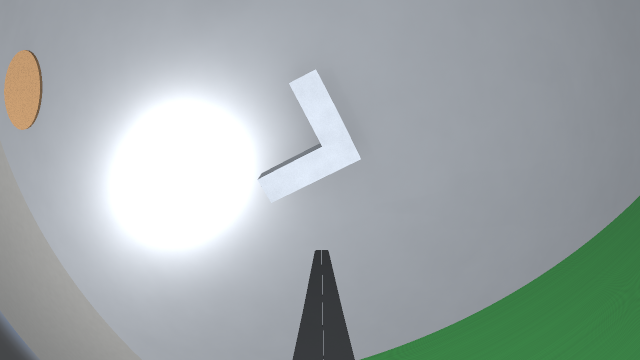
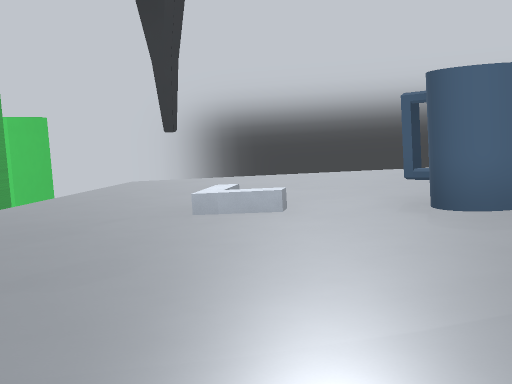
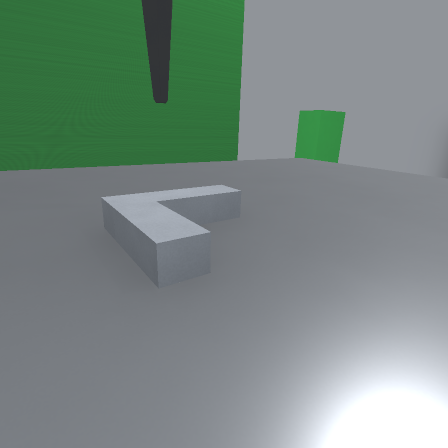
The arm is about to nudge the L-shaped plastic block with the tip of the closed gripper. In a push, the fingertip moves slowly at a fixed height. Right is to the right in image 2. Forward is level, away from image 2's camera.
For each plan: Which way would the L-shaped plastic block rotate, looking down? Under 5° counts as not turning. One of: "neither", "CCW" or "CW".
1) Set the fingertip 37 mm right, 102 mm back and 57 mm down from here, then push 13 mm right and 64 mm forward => neither
